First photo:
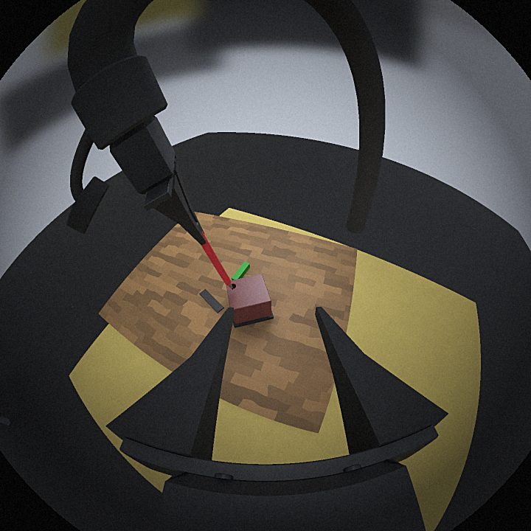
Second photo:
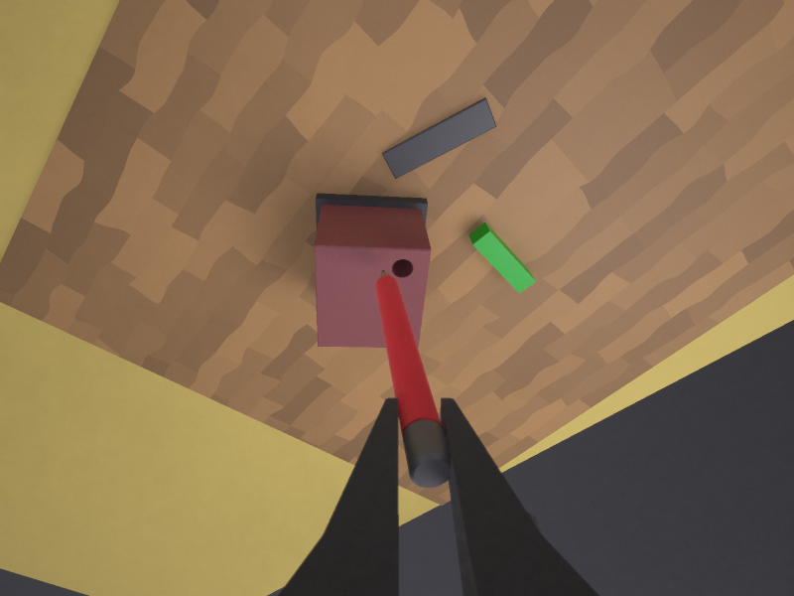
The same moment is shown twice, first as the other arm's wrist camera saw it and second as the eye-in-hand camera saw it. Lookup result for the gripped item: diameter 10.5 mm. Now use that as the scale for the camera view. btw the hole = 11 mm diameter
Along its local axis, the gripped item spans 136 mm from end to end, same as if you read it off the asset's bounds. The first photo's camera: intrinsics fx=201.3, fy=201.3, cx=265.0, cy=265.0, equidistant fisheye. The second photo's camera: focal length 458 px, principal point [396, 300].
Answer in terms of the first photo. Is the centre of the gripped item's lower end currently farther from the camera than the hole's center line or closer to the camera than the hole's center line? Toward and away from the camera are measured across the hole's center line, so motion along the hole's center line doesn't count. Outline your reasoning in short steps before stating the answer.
The first photo: leading end at [232, 289], hole at [232, 286]
The second photo: leading end at [383, 270], hole at [402, 268]
Let g be the gap along the axis, d the offset away from the first photo's camera, and s the offset to the right in the first photo
s ≈ -1.6 mm
In the first photo it looks -5.2 mm out along the axis: 0.6 g + 0.8 d = -5.2
In the second photo it looks -9.8 mm across the axis (right is positive): 0.99 d - 0.15 s = -9.8
Solving: g = 4.9 mm, d = -10.1 mm
=> Closer

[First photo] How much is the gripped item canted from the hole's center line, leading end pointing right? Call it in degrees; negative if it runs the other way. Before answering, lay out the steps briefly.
Leading end at [232, 289]
50 mm back along its center line: [220, 270]
If it were straight, that would be at [227, 269]
The difference has a component of 6.9 px left
At about 0.69 px/mm, that's 6.9 / 0.69 = 10.0 mm
Its rear end leans asin(10.0 / 50) = 12° that way, so its leading end points right
=> +12
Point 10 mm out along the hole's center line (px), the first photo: [232, 282]
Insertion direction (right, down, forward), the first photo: [0.02, 0.67, 0.75]
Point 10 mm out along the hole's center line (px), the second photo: [403, 279]
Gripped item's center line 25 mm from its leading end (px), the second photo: [387, 289]
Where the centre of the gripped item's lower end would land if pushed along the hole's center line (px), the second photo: [382, 265]
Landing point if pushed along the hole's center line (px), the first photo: [233, 291]
